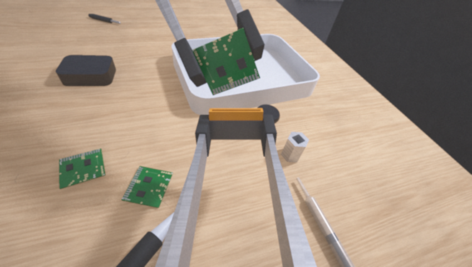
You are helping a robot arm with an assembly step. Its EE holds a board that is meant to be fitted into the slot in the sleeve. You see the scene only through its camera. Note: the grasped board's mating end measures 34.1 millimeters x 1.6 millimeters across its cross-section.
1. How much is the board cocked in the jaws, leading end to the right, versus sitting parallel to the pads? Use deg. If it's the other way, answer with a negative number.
0

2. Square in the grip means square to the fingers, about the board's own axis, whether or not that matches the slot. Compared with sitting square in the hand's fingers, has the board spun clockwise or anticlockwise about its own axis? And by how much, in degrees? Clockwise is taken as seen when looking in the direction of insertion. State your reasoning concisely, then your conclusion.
Across its leading end, its midline runs from (213, 95) to (260, 78)
Square in the fingers, that would run from (212, 97) to (259, 76)
So it's rolled about 15° clockwise
So: Clockwise, 15°

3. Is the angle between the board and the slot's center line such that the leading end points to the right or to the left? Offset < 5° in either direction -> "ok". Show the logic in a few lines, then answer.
Leading end at (236, 86)
30 mm back along its center line: (217, 42)
If it were straight, that would be at (236, 38)
The difference has a component of 18.4 px to the left
At about 1.66 px/mm, that's 18.4 / 1.66 = 11.1 mm
Its back end leans asin(11.1 / 30) = 22° that way, so its leading end points to the right
So: Right

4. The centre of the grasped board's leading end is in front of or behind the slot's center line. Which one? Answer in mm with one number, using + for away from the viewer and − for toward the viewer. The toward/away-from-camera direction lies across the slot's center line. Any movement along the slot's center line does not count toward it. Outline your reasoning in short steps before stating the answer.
Leading end at (236, 86), slot at (235, 109)
Gap along the axis ≈ 18.5 mm
Pushed straight in, it lands at (236, 112)
Its miss has a component of 2.3 px toward the viewer
Scale that way ≈ 0.58 px/mm
Offset = 2.3 / 0.58 = 4.0 mm
So: -4.0
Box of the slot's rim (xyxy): [211, 109, 260, 110]
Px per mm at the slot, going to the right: 1.4
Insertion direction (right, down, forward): [0.00, 0.86, 0.50]
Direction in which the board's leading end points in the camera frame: [0.37, 0.81, 0.46]
